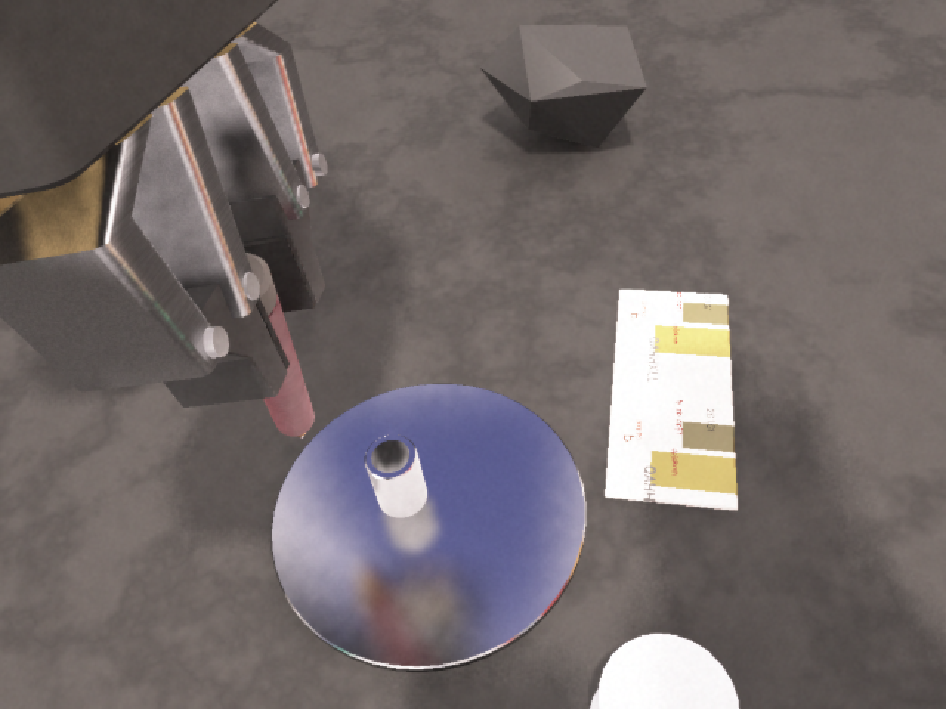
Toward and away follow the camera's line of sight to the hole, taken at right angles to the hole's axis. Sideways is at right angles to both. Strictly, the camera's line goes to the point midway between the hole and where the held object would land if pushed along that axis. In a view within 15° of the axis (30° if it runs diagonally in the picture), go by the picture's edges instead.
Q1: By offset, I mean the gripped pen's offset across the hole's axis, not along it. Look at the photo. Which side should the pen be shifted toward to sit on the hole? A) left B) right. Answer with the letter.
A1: B
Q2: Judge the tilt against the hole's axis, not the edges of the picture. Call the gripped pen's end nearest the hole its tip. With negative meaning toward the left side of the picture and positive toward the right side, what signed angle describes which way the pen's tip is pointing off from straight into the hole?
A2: -2°
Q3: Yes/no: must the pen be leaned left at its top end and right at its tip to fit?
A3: yes
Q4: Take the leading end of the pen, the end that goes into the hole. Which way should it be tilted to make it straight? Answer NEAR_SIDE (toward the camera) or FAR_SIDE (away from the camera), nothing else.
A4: NEAR_SIDE
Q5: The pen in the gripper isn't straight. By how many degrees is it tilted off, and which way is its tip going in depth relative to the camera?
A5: 20°, tip away from the camera
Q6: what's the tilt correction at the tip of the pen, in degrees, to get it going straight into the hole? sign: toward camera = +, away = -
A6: +20°
